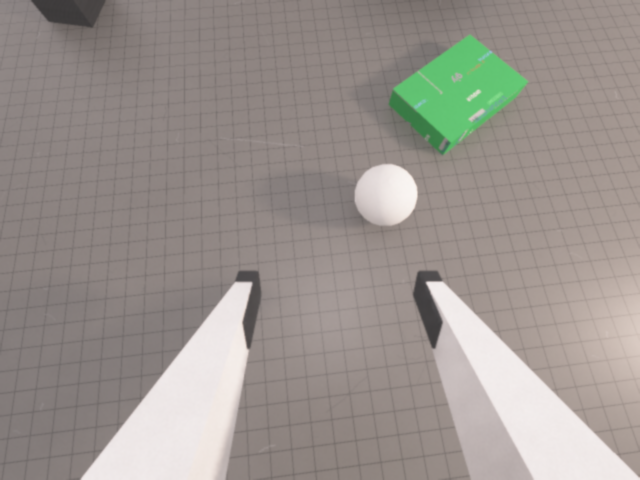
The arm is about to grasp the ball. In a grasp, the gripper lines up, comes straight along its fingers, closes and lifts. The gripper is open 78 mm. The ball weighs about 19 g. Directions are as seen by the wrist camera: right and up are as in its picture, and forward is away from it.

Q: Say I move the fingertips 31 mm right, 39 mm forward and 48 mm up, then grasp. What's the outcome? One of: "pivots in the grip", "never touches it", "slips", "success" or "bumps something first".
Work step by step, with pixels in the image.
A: Open fingertips: [321, 197] and [446, 198]
Their height above the table: 25 mm
Way in: clear.
The fingers overlap it by 13 mm from their tips.
Width at the pads: 35 mm
Once gripped, the pads press on it about 25° from head-on.
Weight: about 19 g
Center of mass: [385, 195]
The pads can hold that.
Answer: success
